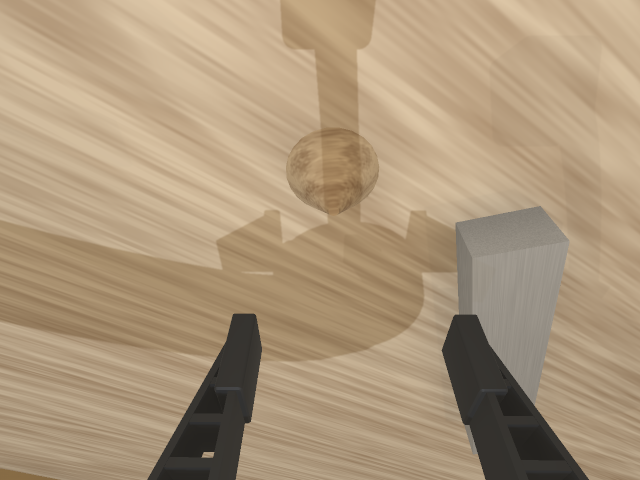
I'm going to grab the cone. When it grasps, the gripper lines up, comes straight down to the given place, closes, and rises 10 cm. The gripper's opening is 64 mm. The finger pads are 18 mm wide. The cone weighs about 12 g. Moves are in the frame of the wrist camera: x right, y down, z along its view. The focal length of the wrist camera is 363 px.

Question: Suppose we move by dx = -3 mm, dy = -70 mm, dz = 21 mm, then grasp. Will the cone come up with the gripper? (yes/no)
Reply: no

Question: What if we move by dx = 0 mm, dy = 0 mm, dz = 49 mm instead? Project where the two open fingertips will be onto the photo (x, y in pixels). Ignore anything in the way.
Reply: [276, 306] and [410, 306]

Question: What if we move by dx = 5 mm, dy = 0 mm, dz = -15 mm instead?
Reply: [268, 344] and [480, 345]

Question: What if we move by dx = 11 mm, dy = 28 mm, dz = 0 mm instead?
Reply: [292, 413] and [479, 414]

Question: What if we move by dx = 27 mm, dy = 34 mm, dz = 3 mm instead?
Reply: [337, 426] and [521, 427]

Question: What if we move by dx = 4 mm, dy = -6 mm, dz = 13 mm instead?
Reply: [276, 308] and [445, 309]

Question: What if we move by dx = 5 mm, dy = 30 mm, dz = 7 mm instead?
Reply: [277, 410] and [455, 411]

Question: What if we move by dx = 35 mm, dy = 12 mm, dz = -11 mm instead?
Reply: [364, 379] and [570, 380]

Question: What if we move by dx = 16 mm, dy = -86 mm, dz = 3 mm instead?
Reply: [307, 85] and [489, 84]
